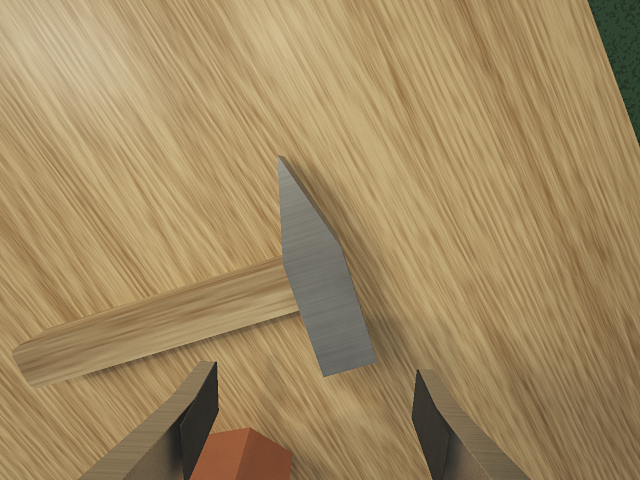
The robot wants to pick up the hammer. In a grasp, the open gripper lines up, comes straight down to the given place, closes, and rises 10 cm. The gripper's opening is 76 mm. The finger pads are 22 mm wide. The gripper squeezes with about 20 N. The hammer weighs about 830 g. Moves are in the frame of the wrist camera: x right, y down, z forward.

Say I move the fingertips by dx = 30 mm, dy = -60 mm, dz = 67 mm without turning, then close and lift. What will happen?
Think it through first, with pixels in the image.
Open fingertips: (304, 234) and (433, 239)
Their height above the table: 8 mm
Way in: a finger hits the hammer at (300, 263).
Answer: A finger hits the hammer on the way in.

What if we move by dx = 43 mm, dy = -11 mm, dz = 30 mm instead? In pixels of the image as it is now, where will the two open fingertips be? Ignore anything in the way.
(328, 337) and (487, 343)

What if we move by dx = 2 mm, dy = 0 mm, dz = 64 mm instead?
(254, 338) and (385, 342)

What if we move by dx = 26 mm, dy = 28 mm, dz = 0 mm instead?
(284, 460) and (480, 467)
